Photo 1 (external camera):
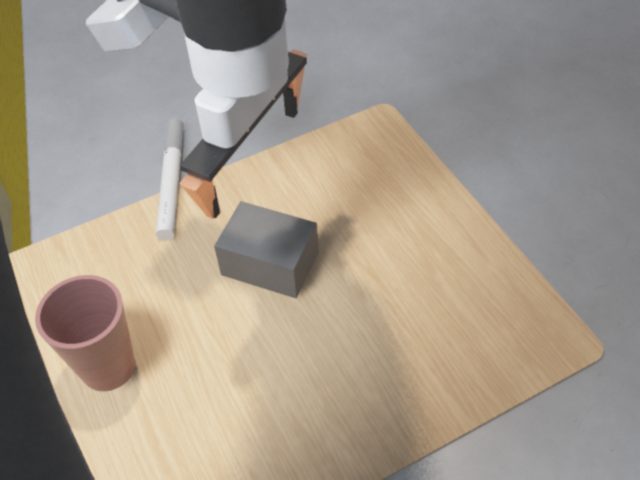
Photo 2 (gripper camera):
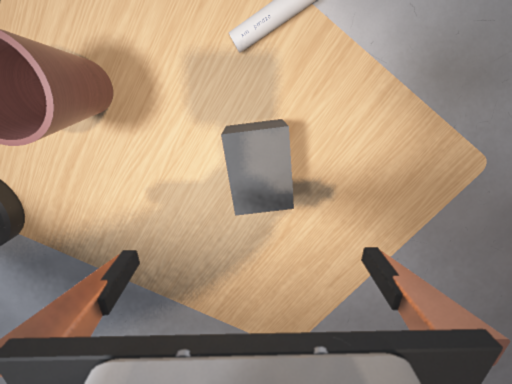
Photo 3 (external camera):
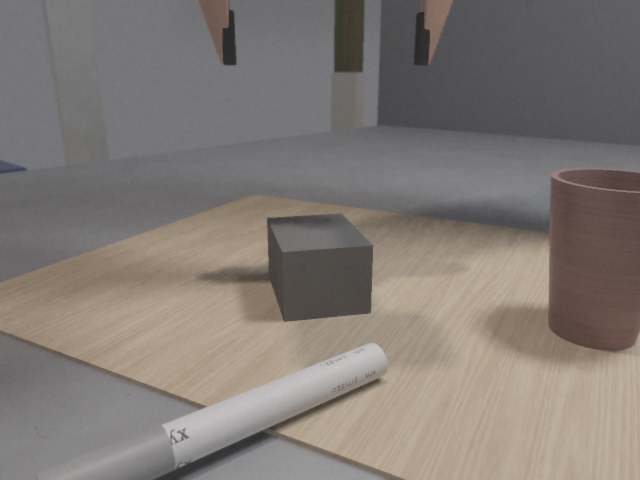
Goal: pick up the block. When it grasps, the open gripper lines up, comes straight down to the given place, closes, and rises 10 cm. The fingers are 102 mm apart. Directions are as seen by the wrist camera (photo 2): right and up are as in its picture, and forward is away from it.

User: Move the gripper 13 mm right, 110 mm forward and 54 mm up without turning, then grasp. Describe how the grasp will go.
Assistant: It's held firmly, and lifts cleanly.

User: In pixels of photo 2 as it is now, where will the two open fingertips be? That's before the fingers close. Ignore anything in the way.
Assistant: (211, 164) and (323, 163)

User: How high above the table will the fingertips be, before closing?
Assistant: 16 mm
